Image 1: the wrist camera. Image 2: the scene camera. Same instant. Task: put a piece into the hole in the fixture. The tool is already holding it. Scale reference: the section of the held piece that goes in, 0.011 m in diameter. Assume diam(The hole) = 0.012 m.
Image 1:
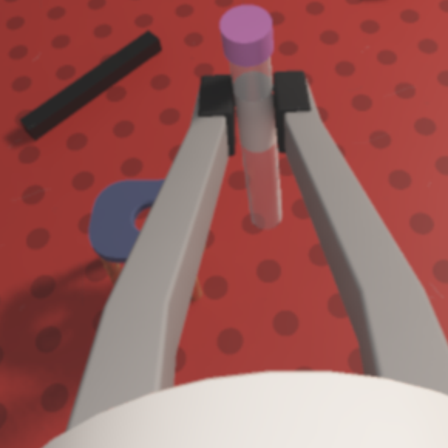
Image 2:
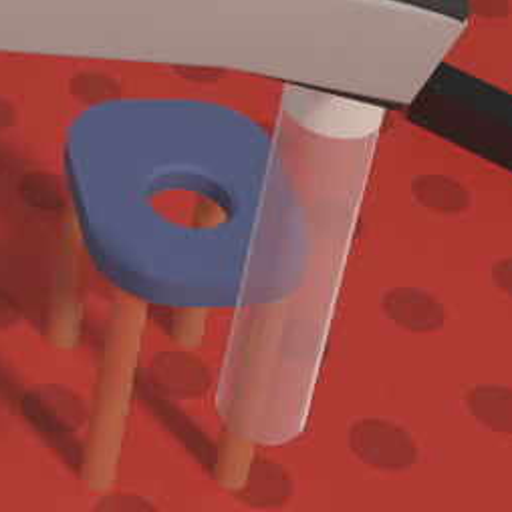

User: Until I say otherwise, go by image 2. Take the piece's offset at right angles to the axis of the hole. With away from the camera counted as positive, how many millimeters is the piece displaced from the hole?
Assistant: -39.8 mm
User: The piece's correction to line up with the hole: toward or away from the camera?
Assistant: Away
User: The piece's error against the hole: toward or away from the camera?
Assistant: Toward
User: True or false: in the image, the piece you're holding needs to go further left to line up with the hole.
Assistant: True
